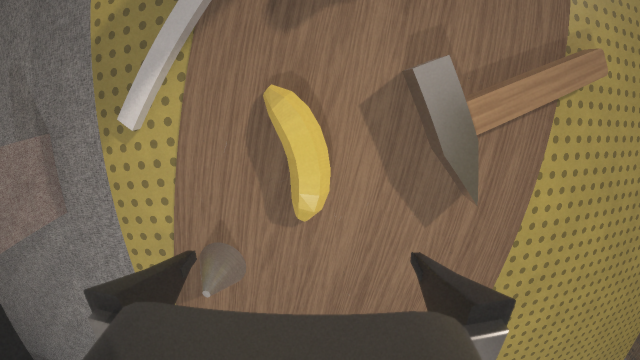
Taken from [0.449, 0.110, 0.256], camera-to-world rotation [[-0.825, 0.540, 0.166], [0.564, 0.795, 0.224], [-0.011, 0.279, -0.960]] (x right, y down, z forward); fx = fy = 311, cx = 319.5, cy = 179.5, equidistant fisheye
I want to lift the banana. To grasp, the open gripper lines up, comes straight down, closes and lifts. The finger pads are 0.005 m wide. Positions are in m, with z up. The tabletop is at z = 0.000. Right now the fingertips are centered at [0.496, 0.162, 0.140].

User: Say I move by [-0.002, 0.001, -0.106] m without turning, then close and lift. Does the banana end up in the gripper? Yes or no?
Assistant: No
